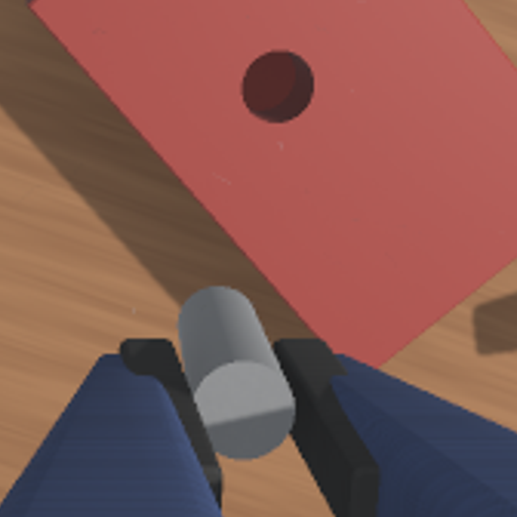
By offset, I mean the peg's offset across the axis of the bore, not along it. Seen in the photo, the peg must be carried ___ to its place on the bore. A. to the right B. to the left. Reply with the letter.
A
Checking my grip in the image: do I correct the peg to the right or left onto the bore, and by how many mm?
Right, 12.2 mm
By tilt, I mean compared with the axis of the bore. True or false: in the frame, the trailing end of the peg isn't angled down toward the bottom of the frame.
True
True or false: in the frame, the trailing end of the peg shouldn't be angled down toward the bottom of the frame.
False
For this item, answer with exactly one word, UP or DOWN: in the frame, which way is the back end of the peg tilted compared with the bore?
UP
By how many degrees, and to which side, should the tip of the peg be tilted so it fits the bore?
5° to the left
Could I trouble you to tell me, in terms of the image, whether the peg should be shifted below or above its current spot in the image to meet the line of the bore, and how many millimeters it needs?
Above, 28.2 mm
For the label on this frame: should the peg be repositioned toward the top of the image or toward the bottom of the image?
Top
